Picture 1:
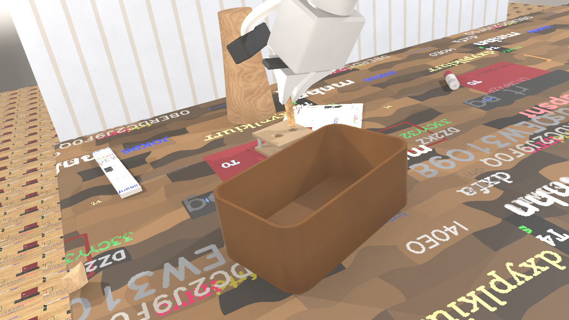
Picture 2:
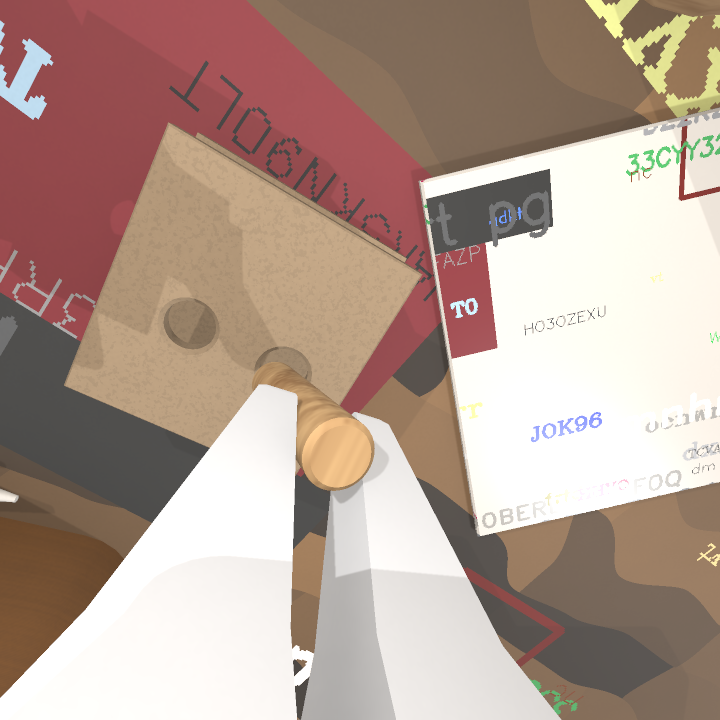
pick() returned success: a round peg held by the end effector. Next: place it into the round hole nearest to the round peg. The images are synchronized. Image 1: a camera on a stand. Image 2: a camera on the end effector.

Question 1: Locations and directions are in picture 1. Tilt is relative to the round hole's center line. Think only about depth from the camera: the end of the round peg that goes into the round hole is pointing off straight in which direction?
Toward the camera
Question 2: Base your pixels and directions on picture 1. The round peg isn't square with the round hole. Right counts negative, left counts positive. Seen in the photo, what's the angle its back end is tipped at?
3°
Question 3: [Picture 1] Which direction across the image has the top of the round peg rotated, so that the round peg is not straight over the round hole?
Left
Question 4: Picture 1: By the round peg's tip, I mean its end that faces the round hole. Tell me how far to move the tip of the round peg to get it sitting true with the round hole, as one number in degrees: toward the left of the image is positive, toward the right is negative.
3°
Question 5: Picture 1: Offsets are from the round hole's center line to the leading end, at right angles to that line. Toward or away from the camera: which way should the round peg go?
Away from the camera
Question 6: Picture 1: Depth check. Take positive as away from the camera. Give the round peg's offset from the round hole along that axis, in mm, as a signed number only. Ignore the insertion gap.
-1
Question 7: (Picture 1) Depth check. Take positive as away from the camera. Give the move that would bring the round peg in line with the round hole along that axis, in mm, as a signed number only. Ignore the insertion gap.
+1
